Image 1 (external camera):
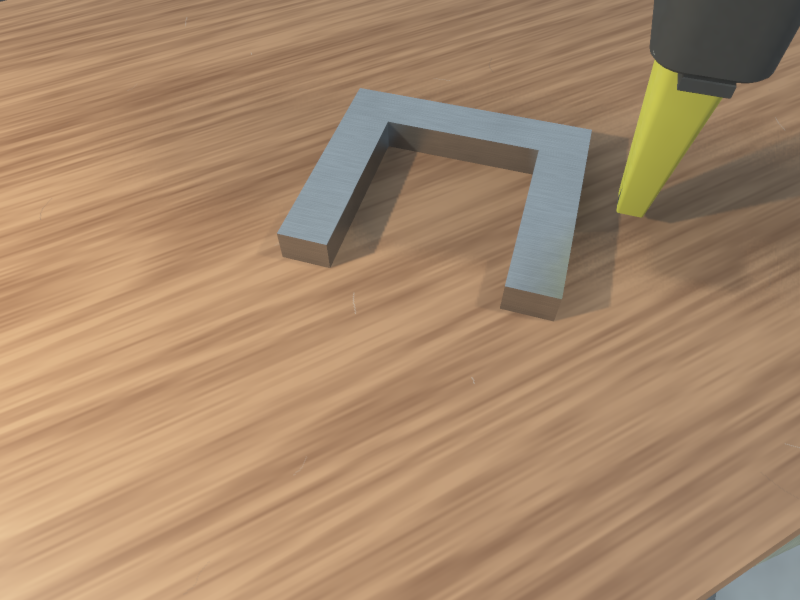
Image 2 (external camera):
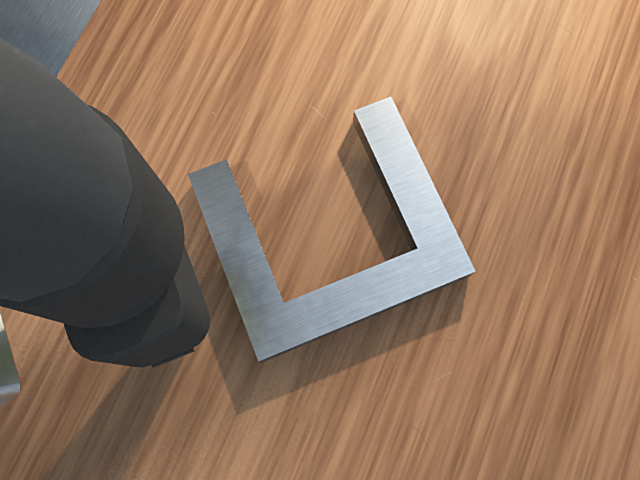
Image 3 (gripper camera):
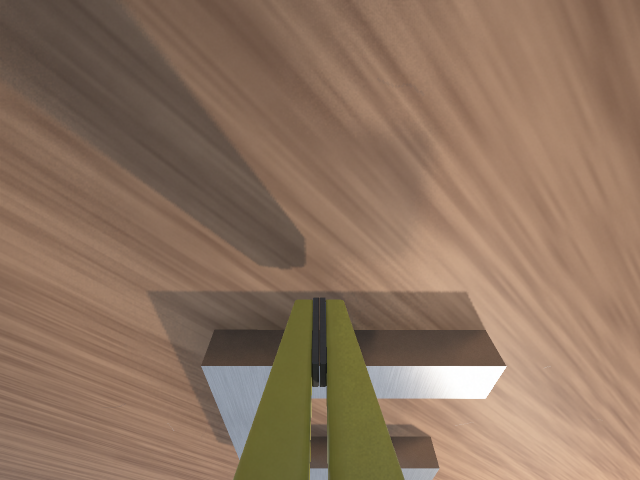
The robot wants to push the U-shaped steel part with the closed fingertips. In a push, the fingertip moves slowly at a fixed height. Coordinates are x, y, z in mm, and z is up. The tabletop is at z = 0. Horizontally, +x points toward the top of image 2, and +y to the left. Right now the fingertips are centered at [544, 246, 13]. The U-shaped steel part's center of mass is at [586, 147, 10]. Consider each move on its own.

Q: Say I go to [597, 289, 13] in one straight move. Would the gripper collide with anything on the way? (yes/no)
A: no

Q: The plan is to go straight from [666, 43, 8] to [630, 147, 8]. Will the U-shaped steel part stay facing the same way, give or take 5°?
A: No

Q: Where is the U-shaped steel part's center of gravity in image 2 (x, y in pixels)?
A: [336, 243]

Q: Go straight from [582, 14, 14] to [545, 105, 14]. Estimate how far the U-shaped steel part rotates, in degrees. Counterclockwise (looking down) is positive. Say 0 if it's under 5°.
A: -17

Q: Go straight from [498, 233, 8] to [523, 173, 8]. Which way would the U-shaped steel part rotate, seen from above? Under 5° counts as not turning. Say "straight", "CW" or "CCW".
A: CCW

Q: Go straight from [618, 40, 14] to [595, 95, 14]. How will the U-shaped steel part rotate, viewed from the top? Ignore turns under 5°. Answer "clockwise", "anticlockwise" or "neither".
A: neither

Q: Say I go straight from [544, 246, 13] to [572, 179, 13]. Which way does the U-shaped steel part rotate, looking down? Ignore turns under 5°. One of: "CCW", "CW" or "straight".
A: straight

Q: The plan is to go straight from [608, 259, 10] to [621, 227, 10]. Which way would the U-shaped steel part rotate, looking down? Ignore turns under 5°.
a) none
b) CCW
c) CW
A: c
